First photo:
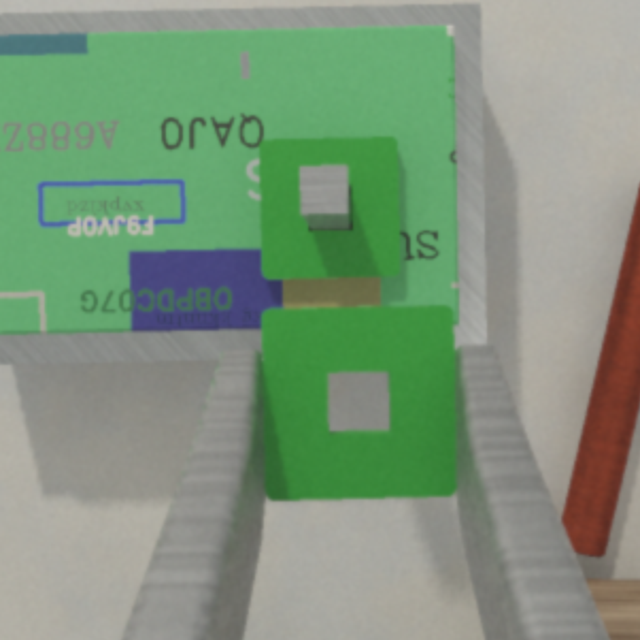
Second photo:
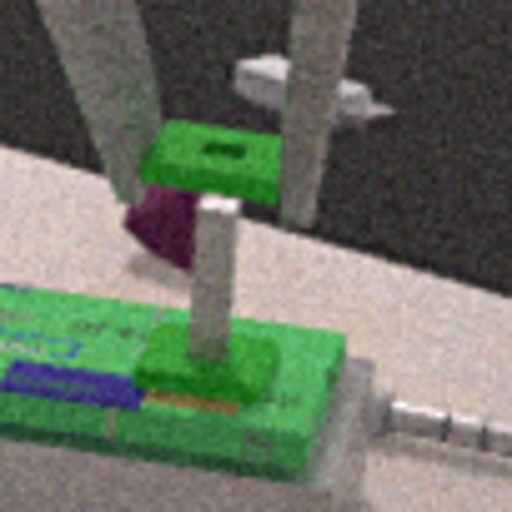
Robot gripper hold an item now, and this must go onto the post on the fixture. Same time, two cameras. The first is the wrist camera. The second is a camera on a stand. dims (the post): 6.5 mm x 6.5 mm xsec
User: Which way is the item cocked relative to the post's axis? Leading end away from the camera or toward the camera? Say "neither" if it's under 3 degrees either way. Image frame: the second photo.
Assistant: neither
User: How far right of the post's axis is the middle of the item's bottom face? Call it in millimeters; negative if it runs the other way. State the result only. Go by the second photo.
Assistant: -0.2
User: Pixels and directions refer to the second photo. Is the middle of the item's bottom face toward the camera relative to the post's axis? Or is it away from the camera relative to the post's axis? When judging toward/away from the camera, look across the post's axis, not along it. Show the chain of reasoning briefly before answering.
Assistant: Leading end at (220, 172), post at (219, 203)
Gap along the axis ≈ 15.3 mm
Pushed straight on, it lands at (214, 257)
Its miss has a component of 53.8 px toward the camera
Scale that way ≈ 1.93 px/mm
Offset = 53.8 / 1.93 = 27.9 mm
Final answer: Toward
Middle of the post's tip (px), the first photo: (323, 189)
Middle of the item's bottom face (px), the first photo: (358, 400)
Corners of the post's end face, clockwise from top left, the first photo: (299, 166), (347, 165), (348, 212), (300, 214)
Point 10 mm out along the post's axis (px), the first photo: (321, 181)
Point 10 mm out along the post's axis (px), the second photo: (223, 151)
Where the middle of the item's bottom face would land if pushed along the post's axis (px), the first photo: (358, 388)
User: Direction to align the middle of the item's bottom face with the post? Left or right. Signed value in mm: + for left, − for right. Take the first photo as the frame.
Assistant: 4.8
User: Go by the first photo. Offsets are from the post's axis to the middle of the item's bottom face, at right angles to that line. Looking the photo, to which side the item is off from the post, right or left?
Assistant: Right
